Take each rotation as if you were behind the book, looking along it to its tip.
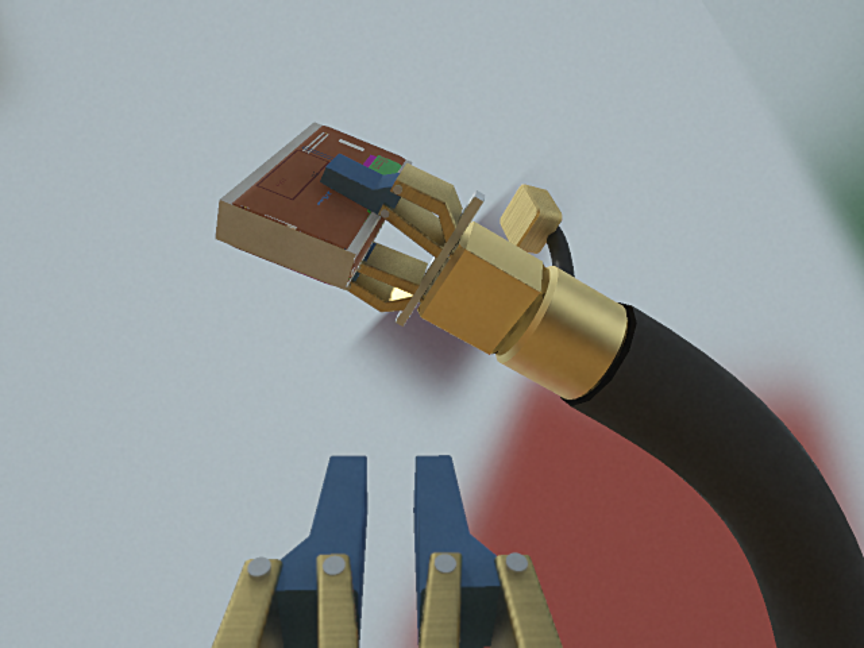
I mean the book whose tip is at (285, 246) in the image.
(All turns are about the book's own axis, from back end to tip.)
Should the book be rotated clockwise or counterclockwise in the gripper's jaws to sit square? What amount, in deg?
9° counterclockwise
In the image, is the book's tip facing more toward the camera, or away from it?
Toward
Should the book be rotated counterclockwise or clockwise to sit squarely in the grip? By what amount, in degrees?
9° counterclockwise
